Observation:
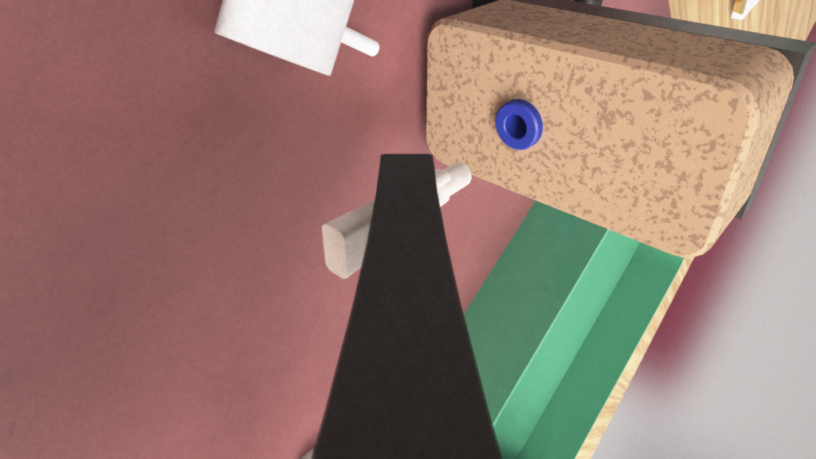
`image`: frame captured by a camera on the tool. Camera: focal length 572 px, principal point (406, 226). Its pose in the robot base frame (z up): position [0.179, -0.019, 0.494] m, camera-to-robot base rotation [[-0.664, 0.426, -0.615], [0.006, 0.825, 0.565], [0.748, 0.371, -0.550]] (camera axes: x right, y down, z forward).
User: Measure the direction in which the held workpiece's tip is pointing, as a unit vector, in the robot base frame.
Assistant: [-1.00, 0.00, 0.00]
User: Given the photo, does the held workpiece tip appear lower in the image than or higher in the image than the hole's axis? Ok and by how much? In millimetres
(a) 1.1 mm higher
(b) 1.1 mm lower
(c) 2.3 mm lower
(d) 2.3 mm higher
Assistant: c
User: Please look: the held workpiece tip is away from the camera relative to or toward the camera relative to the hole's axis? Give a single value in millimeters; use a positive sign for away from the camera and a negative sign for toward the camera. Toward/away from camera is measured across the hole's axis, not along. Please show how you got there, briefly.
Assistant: Tip at (461, 173), hole at (515, 126)
Gap along the axis ≈ 22.6 mm
Pushed straight in, it lands at (530, 131)
Its miss has a component of 10.8 px toward the camera
Scale that way ≈ 4.08 px/mm
Offset = 10.8 / 4.08 = 2.6 mm
Answer: -2.6
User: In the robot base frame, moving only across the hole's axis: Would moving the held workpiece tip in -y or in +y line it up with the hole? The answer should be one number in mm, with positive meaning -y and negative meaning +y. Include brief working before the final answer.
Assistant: Move down in the image ≈ -2.3 mm, along [0.00, 0.73, 0.68]
Move away from the camera ≈ 2.7 mm, along [0.00, 0.68, -0.73]
y: -2.3 × 0.73 + 2.7 × 0.68 = 0.2 mm
Answer: -0.2
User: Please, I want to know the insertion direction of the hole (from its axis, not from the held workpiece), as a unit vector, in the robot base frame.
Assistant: [-1.00, 0.00, 0.00]
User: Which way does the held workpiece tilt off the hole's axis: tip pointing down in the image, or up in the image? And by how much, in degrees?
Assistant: 0°
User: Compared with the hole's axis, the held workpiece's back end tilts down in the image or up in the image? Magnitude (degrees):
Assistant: 0°
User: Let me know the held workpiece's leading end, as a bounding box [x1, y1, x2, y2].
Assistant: [451, 161, 471, 185]
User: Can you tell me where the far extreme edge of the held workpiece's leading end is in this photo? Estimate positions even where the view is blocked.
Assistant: (453, 177)
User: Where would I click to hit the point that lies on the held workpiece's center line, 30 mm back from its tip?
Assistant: (334, 251)
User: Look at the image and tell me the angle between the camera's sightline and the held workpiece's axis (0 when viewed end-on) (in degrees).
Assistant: 45°
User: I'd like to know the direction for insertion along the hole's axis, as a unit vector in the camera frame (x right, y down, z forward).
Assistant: [0.66, -0.43, 0.61]
